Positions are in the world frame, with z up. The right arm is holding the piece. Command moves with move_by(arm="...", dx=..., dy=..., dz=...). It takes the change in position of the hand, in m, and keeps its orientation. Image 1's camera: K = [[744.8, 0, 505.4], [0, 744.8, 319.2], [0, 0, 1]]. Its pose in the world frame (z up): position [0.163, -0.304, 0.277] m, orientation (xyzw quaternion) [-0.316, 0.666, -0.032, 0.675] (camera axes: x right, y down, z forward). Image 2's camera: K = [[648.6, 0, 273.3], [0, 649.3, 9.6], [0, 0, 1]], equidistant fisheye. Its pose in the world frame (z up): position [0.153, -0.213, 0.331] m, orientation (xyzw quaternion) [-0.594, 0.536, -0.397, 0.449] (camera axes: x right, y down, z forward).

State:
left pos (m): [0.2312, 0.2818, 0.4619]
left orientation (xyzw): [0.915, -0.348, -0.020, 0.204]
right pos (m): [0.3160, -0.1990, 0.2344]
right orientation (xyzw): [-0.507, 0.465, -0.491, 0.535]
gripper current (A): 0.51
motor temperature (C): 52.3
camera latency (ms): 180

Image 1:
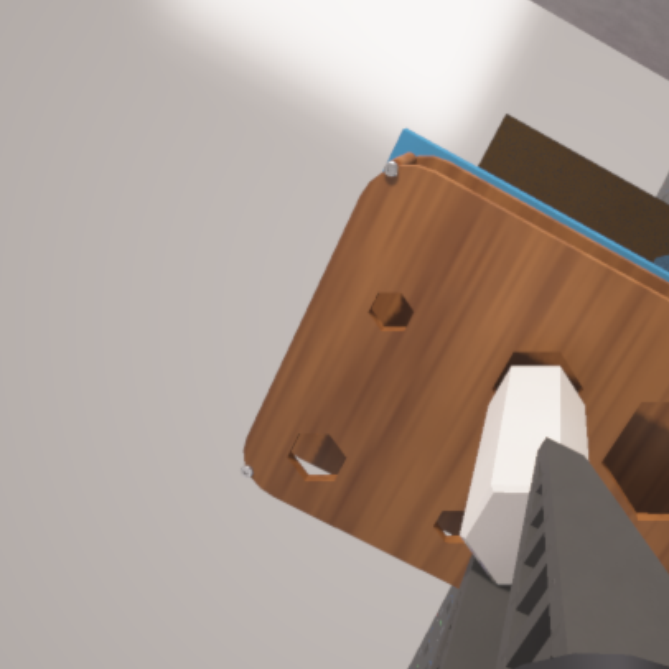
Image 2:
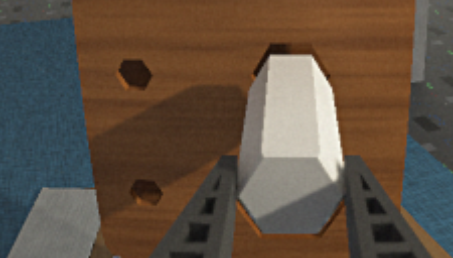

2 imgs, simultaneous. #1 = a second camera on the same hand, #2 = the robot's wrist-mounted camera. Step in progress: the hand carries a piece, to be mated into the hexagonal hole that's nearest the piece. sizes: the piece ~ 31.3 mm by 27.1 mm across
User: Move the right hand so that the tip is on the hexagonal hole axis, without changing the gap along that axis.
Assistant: move_by(arm="right", dx=0.0000, dy=0.0000, dz=0.0001)
